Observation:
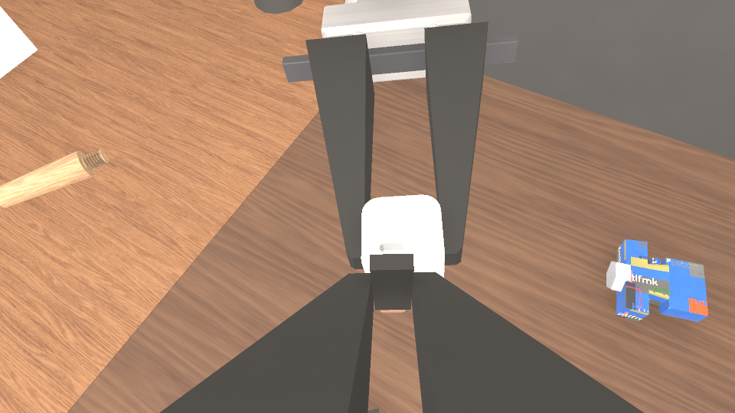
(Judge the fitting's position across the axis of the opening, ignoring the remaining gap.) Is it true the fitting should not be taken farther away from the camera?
No
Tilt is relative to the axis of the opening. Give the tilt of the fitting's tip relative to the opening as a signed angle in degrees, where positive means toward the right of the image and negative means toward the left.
-4°
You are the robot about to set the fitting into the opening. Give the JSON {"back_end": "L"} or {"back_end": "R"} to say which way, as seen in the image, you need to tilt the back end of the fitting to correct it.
{"back_end": "L"}
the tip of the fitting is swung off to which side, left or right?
left
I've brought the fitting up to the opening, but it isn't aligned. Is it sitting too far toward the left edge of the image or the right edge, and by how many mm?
The left edge, 4 mm
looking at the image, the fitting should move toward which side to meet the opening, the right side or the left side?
the right side
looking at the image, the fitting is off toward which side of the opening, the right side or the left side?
the left side
